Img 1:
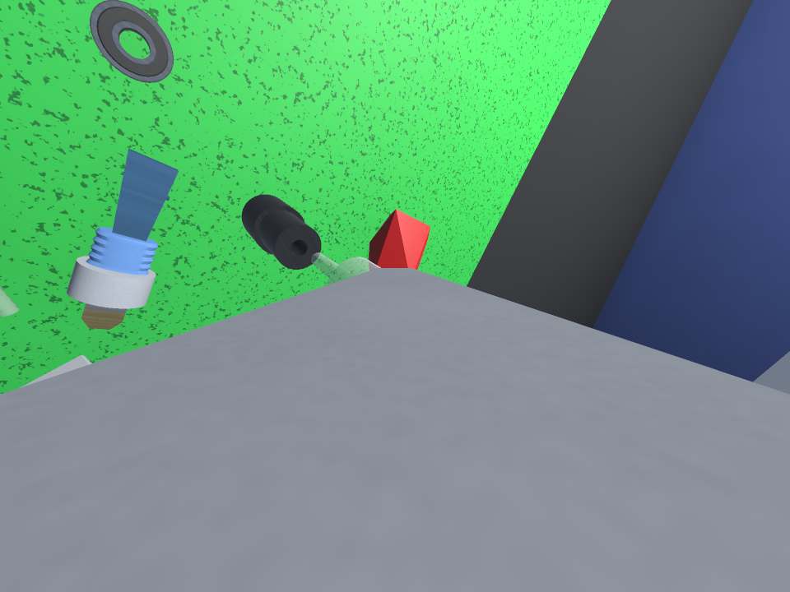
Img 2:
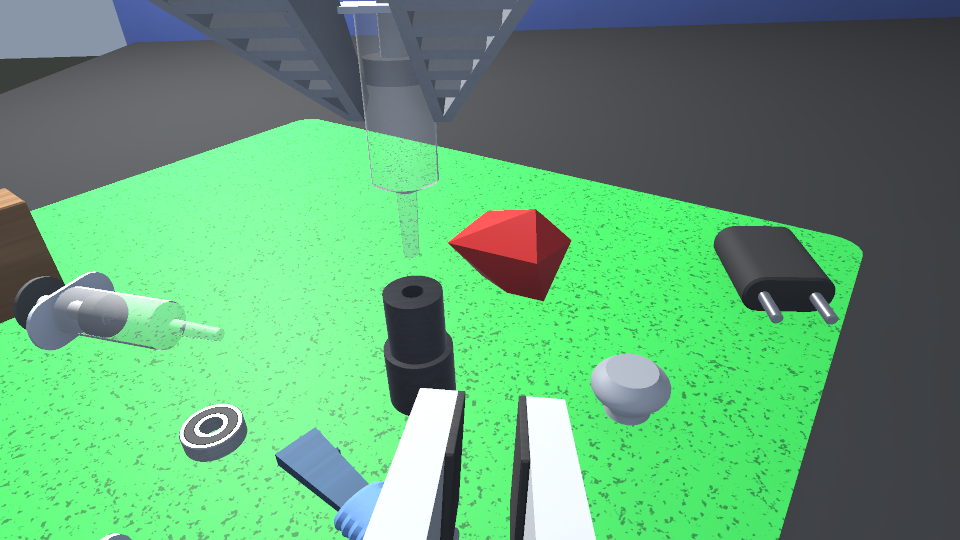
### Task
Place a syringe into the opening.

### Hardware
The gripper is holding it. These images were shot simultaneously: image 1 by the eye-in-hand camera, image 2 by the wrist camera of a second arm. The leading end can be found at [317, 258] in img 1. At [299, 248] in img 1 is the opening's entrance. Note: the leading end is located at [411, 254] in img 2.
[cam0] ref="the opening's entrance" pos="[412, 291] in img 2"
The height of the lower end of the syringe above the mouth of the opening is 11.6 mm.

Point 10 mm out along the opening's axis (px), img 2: [409, 262]
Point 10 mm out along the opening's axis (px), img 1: [309, 257]
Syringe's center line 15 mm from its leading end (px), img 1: [339, 275]
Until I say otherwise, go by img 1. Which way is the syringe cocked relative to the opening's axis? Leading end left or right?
Left
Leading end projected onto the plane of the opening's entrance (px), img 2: [415, 287]
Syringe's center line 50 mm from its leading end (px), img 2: [397, 75]
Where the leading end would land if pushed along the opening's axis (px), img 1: [304, 247]
